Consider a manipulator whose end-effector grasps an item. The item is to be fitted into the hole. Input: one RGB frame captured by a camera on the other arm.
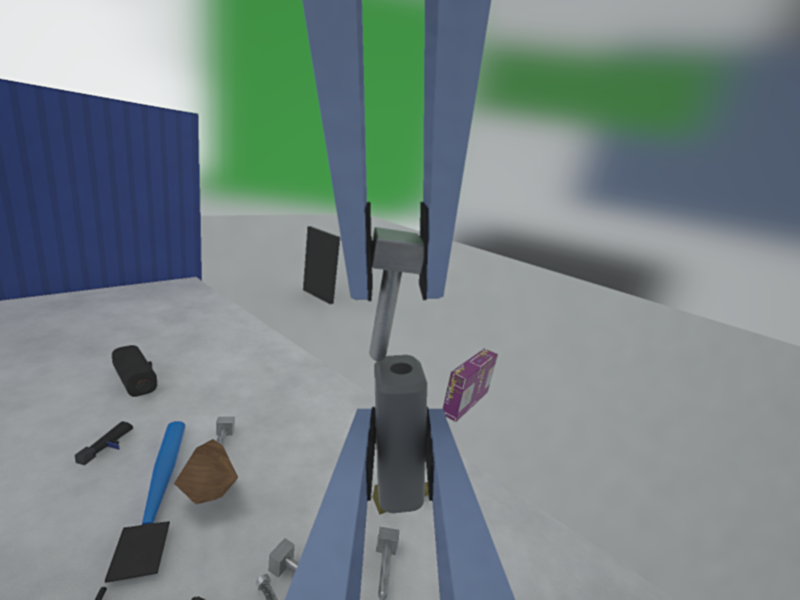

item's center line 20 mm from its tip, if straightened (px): (375, 311)
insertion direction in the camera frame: [0.00, 0.94, 0.35]
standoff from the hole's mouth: 1.3 mm
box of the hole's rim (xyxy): [389, 362, 412, 374]
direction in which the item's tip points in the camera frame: [-0.18, 0.91, 0.39]
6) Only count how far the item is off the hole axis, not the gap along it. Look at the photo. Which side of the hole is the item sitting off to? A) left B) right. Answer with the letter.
A
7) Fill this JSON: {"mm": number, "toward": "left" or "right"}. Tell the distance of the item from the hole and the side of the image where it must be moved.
{"mm": 9.3, "toward": "right"}
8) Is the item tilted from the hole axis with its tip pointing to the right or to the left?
left
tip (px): (376, 359)
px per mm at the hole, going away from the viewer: 1.4
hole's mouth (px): (401, 368)
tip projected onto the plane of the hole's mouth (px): (376, 362)
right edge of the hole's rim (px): (412, 368)
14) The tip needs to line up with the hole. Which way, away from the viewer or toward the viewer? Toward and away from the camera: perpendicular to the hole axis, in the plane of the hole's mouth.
toward
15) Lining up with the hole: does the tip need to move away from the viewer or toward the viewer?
toward
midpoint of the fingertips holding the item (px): (396, 293)
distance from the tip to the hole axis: 10.3 mm
